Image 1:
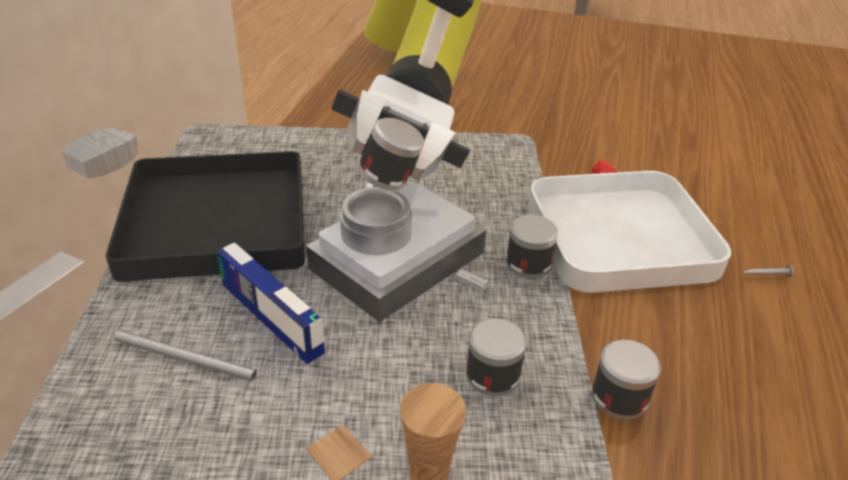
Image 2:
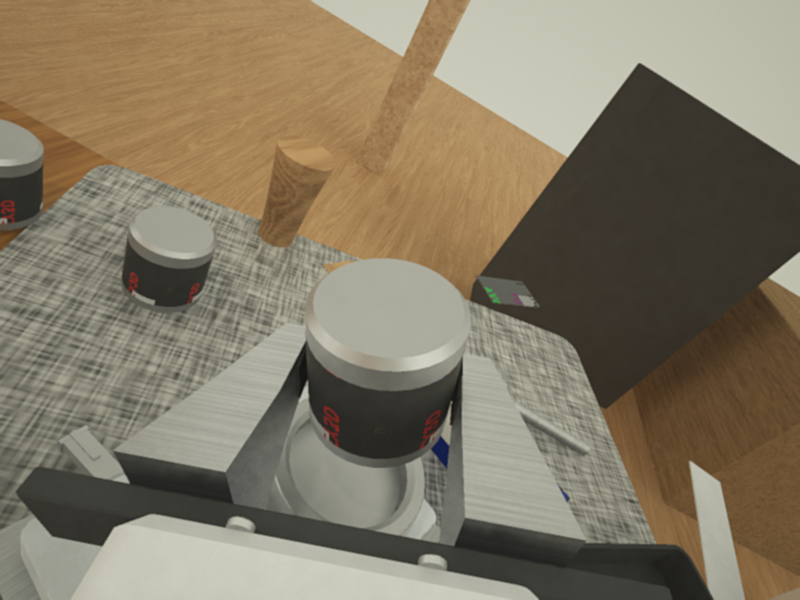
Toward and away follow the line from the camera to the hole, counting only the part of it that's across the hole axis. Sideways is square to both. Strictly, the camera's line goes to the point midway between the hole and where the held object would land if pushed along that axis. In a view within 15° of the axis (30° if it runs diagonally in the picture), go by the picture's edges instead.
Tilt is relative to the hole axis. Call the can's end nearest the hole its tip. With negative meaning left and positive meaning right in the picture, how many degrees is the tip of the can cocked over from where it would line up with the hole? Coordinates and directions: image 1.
-21°

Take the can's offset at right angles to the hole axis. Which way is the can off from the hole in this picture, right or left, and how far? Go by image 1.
Right, 4 mm
